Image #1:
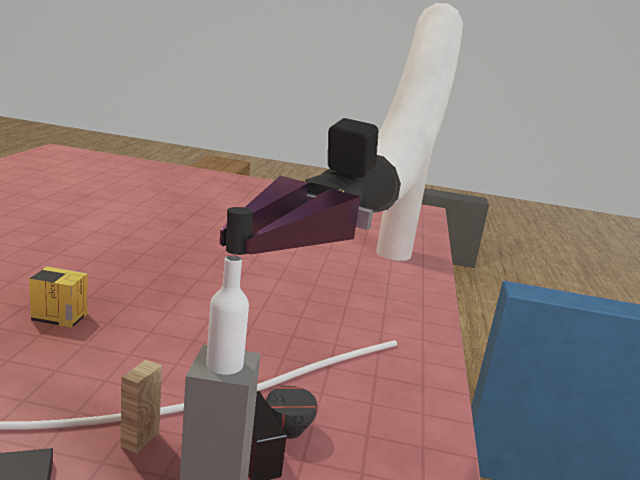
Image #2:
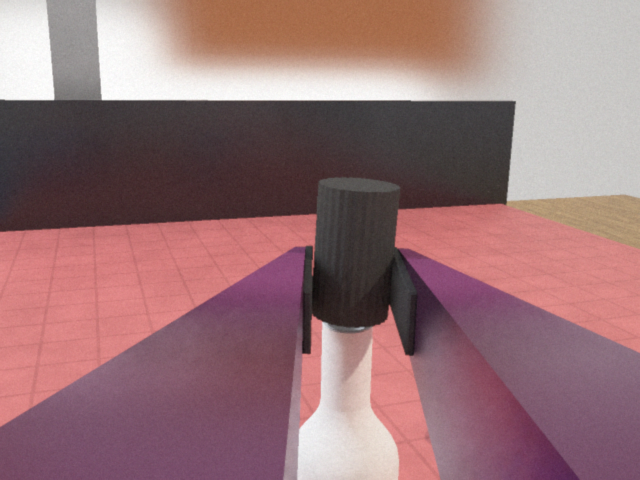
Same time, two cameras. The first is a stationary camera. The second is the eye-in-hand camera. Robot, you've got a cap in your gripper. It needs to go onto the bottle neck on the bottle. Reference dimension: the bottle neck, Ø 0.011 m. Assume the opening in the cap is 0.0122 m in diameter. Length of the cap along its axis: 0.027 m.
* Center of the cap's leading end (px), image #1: (238, 250)
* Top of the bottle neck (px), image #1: (233, 258)
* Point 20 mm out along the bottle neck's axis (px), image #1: (235, 229)
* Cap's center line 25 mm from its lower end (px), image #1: (239, 213)
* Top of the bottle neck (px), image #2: (347, 322)
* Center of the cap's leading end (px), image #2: (349, 313)
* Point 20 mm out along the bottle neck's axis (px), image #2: (350, 232)
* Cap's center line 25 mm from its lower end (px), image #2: (358, 194)
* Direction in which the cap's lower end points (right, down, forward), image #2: [-0.06, 0.97, 0.25]
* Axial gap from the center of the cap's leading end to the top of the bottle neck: 0.4 cm
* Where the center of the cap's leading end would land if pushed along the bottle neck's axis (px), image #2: (348, 331)
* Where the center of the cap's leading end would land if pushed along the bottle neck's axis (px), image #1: (237, 256)

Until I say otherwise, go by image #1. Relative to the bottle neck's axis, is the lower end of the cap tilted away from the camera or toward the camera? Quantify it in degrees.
Toward, 1°

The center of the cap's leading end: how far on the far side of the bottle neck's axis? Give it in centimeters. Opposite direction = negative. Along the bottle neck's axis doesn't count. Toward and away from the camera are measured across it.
0.4

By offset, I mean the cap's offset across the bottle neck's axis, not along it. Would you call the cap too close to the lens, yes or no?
No

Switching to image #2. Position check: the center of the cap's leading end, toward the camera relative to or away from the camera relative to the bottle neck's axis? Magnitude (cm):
Toward, 0.5 cm
